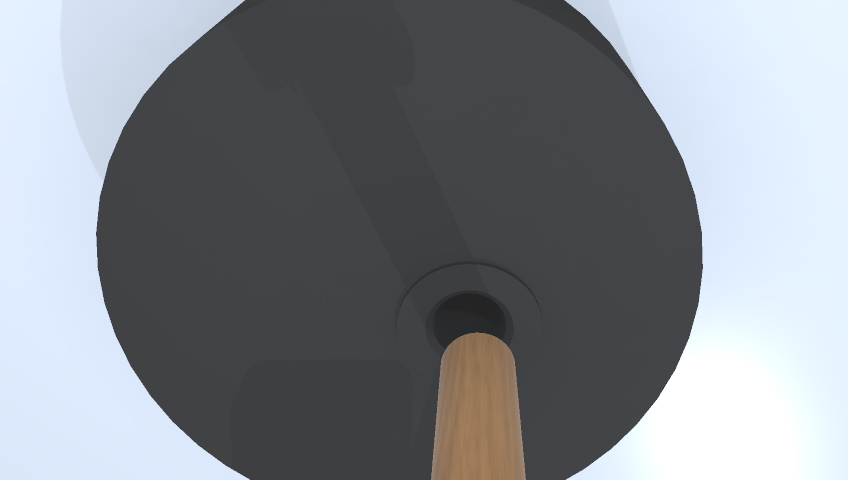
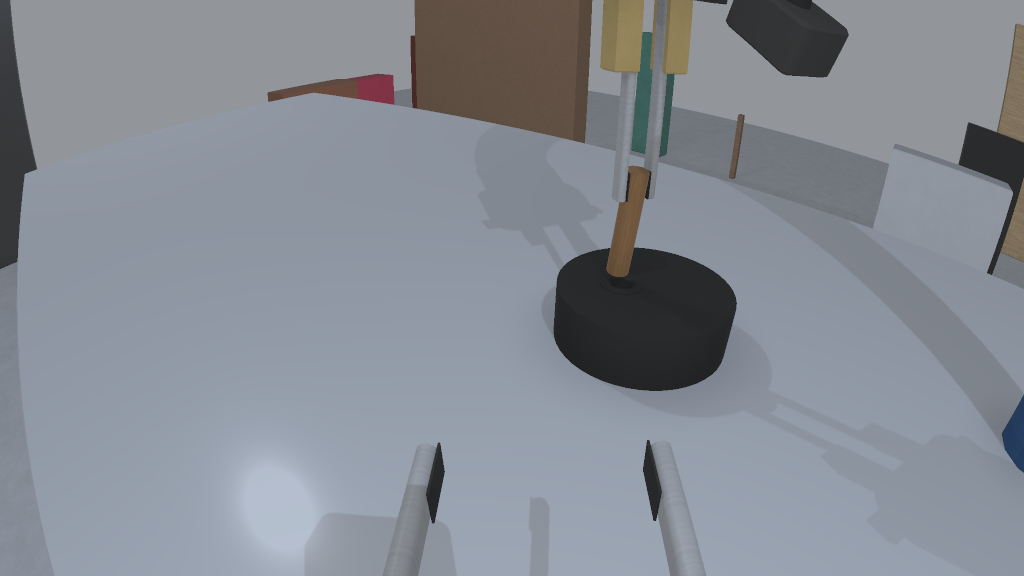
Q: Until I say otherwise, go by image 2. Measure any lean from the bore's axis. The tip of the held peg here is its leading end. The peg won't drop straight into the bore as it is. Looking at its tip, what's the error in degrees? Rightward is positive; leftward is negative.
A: -5°

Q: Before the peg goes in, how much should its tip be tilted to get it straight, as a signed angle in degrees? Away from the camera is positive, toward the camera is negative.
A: -5°

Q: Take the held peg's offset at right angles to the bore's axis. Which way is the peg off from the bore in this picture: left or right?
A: left

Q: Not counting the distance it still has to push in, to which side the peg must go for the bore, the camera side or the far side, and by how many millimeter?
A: To the camera side, 3 mm.

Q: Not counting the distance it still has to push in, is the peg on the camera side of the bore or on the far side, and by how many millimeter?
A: On the far side, 3 mm.
